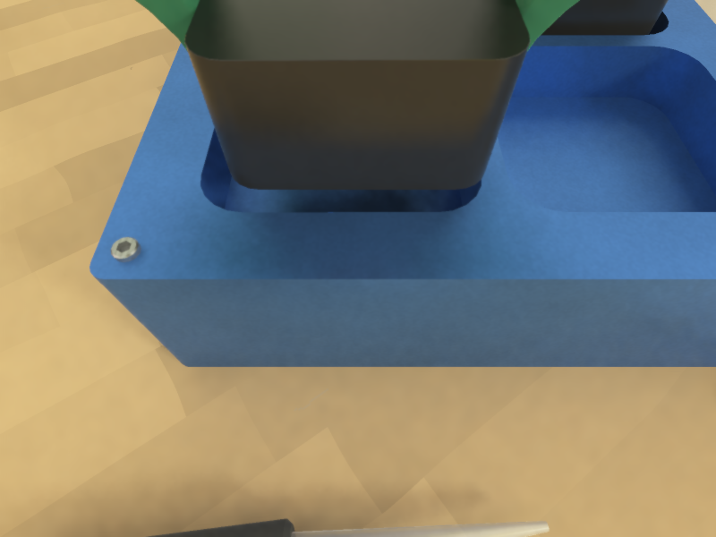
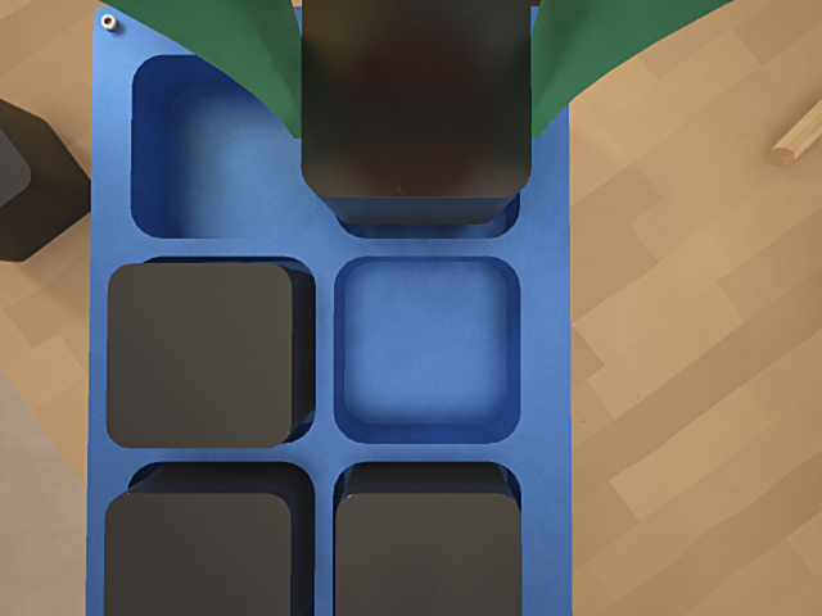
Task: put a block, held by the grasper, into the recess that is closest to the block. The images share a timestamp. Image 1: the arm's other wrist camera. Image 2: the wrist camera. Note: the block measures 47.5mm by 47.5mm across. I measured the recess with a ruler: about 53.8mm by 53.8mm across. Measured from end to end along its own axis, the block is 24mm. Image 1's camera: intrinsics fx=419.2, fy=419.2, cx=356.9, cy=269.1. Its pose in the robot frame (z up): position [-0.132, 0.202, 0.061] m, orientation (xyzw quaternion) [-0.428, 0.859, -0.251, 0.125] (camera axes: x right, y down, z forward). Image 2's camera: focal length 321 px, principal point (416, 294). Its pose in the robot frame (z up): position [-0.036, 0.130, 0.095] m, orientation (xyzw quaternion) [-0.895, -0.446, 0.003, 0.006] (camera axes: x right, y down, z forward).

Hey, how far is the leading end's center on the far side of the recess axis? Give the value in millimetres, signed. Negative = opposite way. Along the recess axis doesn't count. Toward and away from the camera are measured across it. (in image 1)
0

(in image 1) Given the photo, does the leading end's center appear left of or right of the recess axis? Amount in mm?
3 mm right

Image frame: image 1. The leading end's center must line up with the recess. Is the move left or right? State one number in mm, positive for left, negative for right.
3
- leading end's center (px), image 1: (357, 105)
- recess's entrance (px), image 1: (342, 115)
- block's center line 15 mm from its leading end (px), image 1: (357, 32)
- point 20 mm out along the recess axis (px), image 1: (339, 18)
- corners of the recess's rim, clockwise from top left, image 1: (236, 46), (452, 46), (489, 212), (190, 212)
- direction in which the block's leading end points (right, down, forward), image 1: [0.00, 0.54, 0.84]
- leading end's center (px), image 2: (416, 140)
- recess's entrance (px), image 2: (427, 146)
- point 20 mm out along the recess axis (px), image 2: (430, 104)
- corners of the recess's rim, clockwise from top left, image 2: (334, 54), (519, 54), (520, 238), (333, 238)
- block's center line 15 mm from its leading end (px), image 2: (416, 108)
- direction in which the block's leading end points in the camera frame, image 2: [0.00, 0.01, 1.00]
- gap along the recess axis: 3 mm
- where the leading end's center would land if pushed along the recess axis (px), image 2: (416, 145)
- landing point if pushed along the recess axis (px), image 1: (357, 116)
